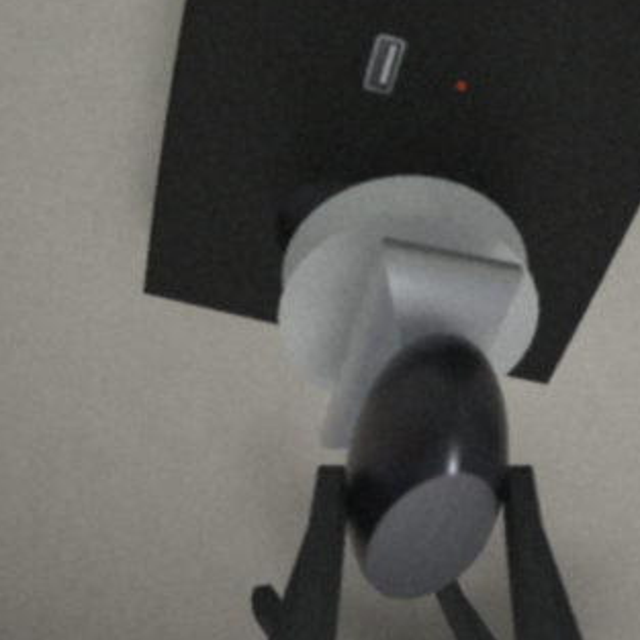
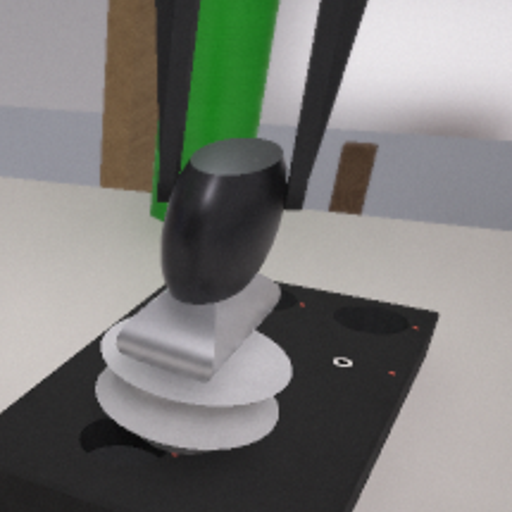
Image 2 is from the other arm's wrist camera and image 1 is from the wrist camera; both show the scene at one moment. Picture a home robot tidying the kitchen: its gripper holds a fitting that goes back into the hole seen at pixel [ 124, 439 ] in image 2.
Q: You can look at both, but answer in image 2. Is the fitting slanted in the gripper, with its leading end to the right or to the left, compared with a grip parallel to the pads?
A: Left
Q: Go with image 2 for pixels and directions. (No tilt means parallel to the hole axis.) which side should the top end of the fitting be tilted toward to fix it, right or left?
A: left
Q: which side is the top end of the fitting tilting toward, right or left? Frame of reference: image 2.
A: right
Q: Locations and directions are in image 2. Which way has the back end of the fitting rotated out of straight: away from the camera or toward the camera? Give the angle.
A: Toward the camera, 2°
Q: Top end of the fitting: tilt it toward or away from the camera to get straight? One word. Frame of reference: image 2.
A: away
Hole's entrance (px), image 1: (334, 233)
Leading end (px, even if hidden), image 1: (402, 249)
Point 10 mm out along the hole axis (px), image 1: (331, 256)
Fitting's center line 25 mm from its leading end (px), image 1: (408, 315)
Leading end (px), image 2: (179, 428)
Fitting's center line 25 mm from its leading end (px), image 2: (193, 361)
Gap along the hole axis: 7.4 mm
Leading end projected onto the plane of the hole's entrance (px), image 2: (176, 446)
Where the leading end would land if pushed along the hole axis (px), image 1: (403, 233)
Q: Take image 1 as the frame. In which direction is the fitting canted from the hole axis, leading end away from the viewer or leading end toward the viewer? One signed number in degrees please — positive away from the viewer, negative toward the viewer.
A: -1
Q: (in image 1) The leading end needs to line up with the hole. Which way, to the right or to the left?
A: Left
